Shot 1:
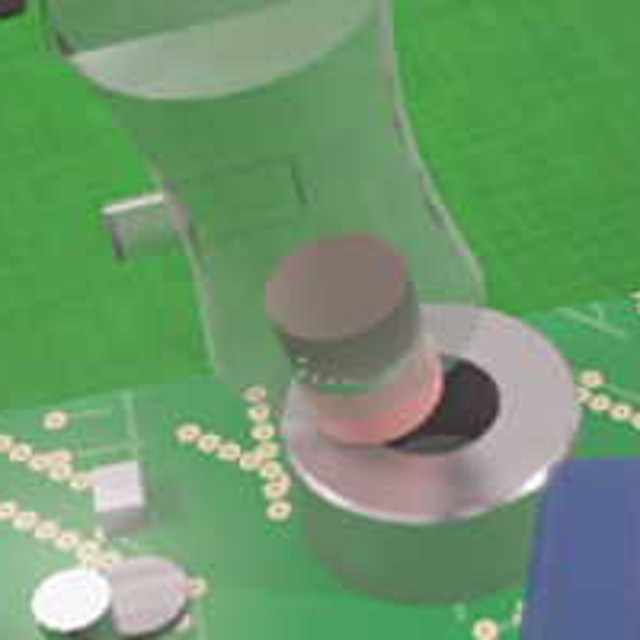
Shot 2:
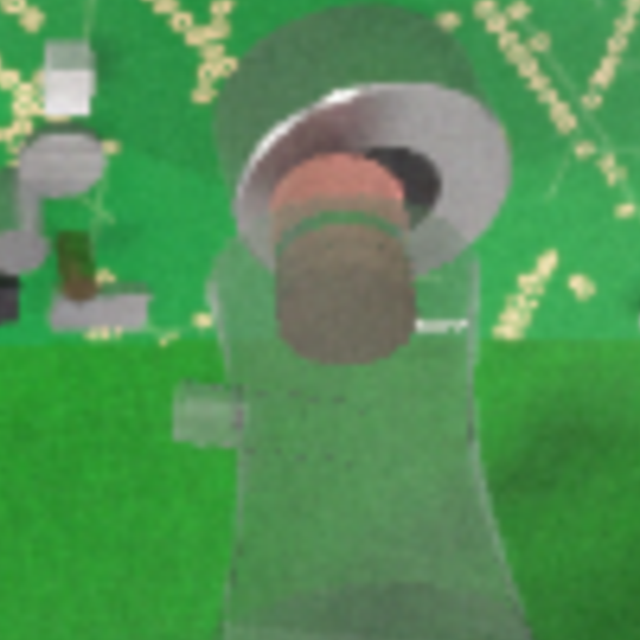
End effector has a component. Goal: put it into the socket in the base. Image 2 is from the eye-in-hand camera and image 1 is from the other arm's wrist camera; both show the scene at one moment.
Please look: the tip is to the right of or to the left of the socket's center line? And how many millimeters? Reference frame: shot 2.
3.1 mm left

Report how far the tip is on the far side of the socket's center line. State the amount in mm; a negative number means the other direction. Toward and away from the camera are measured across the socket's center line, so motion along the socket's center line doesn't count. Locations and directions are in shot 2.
-2.6

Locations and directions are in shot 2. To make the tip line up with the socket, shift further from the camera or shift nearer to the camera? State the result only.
further

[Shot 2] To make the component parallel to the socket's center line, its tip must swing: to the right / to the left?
left
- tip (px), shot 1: (376, 392)
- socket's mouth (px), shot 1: (431, 403)
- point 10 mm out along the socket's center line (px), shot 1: (423, 312)
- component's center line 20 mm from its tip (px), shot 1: (309, 216)
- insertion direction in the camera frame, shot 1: [-0.07, 0.71, 0.70]
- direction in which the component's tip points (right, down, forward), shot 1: [0.07, 0.64, 0.76]
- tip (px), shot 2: (337, 200)
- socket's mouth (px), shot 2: (376, 196)
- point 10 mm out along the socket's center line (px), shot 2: (408, 285)
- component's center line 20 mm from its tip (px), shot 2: (353, 399)
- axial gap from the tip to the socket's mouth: 1.5 mm
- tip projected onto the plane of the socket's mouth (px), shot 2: (332, 187)
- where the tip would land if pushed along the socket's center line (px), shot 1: (378, 405)
